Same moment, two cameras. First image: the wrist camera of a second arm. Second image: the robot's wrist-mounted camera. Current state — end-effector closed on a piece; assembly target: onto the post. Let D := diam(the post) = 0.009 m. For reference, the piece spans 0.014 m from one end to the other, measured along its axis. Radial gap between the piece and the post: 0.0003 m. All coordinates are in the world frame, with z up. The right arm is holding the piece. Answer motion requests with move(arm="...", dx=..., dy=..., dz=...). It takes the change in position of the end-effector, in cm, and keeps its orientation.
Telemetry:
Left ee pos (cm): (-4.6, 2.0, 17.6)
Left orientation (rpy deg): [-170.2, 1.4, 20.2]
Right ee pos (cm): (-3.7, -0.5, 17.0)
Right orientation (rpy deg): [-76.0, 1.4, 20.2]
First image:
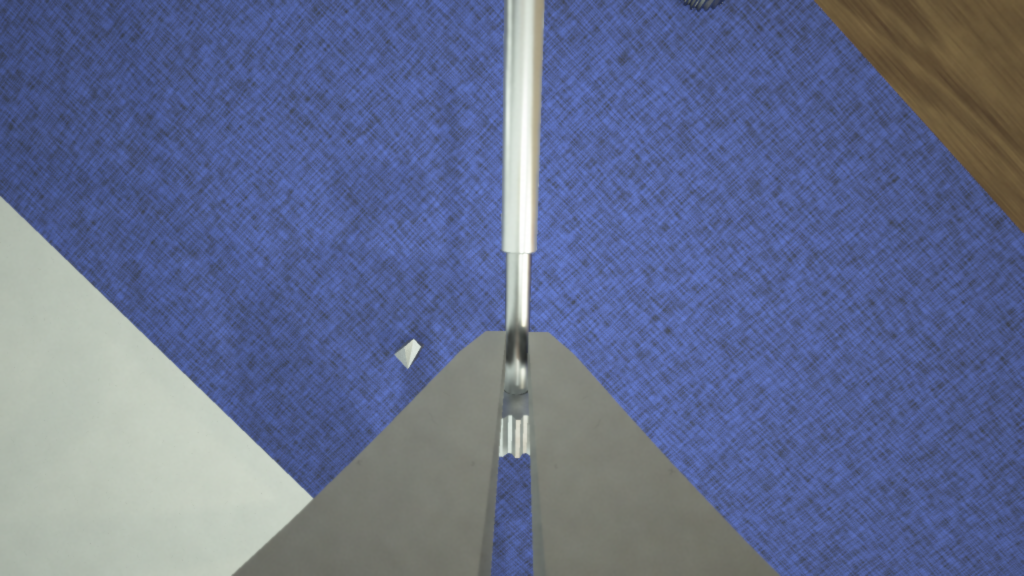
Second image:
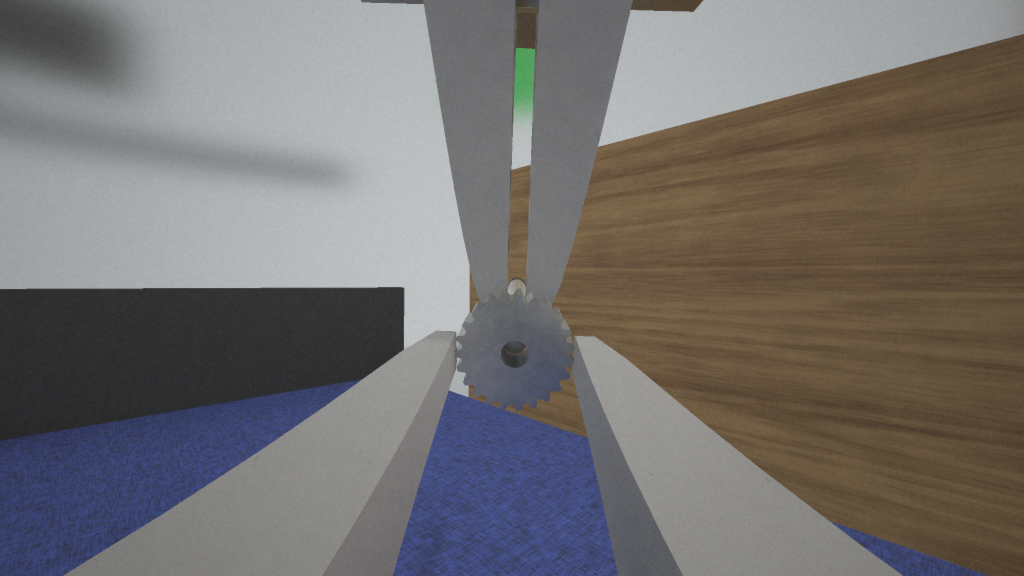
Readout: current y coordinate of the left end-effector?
2.0 cm
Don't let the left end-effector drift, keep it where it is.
move(arm="left", dx=0.0, dy=0.0, dz=0.0)
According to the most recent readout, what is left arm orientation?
[-170.2, 1.4, 20.2]
